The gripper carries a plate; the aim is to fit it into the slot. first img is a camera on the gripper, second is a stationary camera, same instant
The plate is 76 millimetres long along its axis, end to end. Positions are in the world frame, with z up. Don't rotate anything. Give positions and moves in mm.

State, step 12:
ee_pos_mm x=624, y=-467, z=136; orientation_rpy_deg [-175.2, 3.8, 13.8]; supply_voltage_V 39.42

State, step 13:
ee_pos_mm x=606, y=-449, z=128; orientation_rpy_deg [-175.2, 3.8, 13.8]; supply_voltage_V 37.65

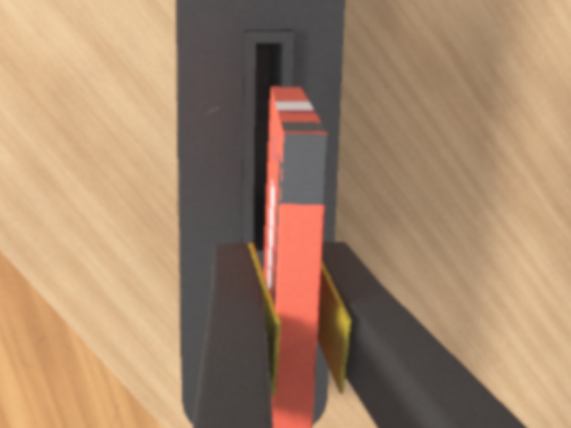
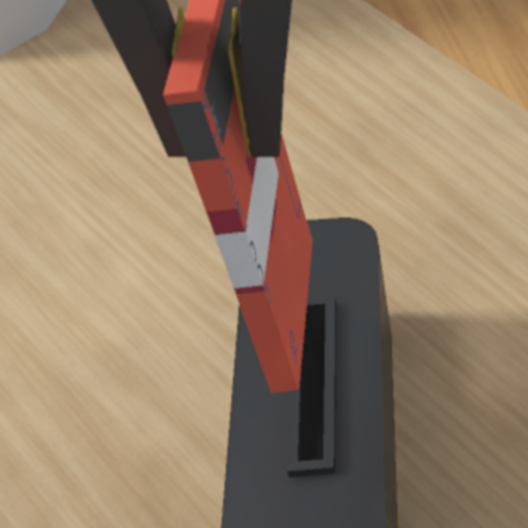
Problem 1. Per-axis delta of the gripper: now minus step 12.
x=-18, y=18, z=-8

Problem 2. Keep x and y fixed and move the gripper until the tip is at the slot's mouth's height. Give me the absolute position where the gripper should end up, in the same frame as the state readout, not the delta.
x=606, y=-449, z=97

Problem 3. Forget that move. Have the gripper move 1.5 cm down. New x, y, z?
x=606, y=-449, z=113
